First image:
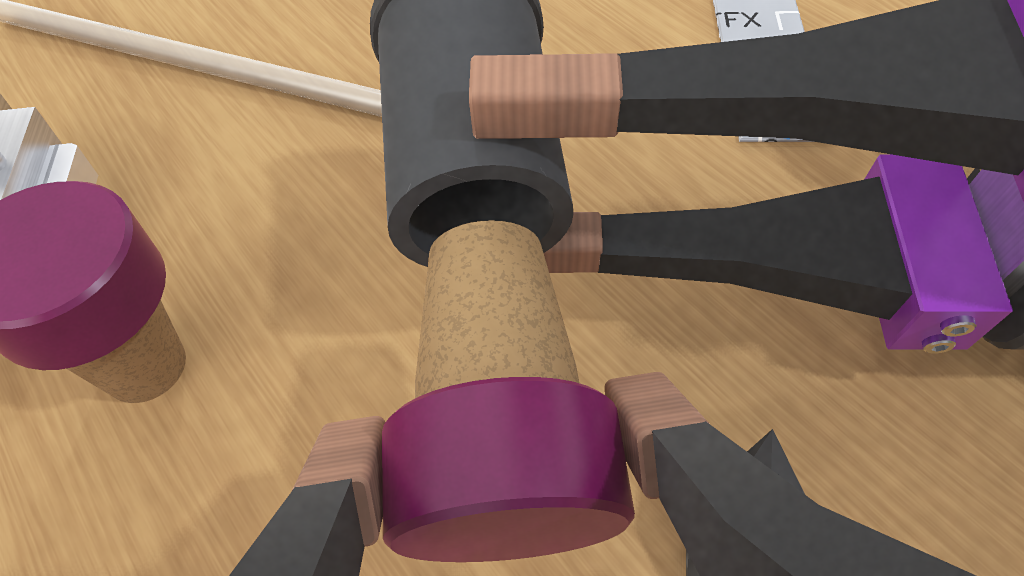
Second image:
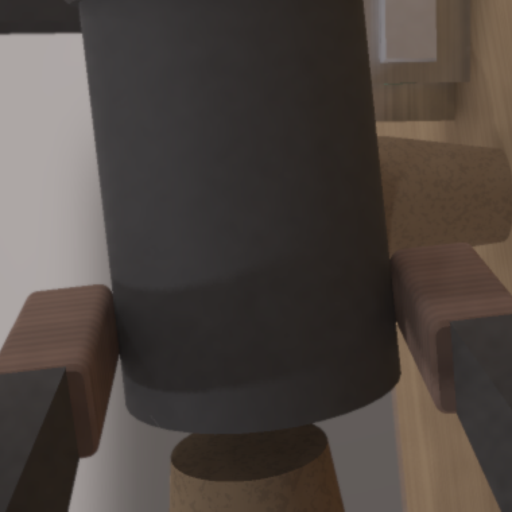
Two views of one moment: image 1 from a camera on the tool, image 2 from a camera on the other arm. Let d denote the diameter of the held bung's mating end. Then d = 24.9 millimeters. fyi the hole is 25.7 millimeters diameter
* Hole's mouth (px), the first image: (481,224)
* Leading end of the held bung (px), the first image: (485,252)
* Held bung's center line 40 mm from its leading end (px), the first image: (506,488)
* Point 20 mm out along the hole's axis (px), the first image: (494,325)
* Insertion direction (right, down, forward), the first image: [-0.12, -0.86, 0.49]
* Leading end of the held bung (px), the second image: (249,446)
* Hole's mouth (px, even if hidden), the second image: (263,382)
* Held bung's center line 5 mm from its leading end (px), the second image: (253,486)
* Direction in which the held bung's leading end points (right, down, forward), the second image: [-0.10, -0.99, -0.09]
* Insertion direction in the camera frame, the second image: [-0.11, -0.99, -0.06]
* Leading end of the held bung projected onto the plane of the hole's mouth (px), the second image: (242,385)
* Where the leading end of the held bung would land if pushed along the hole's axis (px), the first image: (480,216)
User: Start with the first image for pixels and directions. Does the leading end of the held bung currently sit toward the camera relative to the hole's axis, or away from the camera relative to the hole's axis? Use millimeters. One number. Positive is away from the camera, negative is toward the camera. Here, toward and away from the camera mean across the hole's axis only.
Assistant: -3
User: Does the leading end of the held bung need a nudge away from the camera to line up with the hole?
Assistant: Yes
